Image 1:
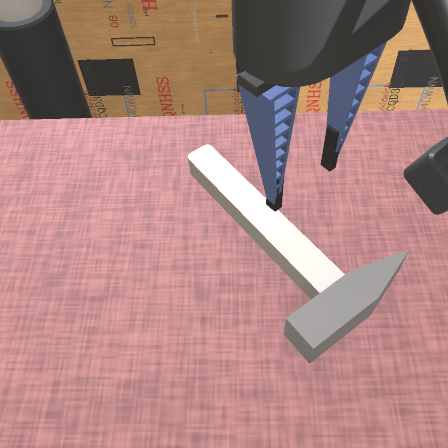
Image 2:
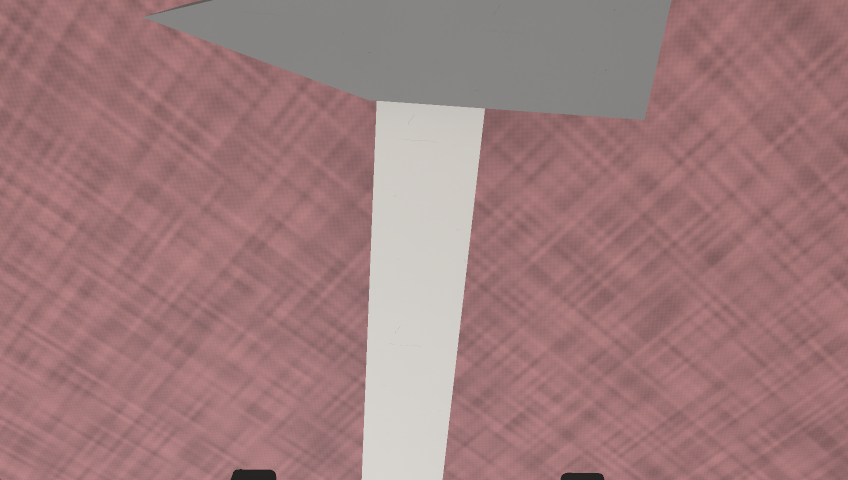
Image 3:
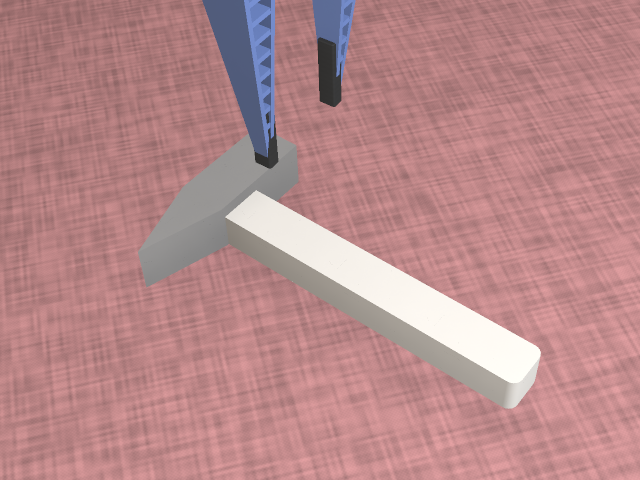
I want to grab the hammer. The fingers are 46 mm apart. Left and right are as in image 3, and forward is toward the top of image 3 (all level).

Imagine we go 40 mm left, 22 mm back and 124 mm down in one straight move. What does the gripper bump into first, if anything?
The hammer
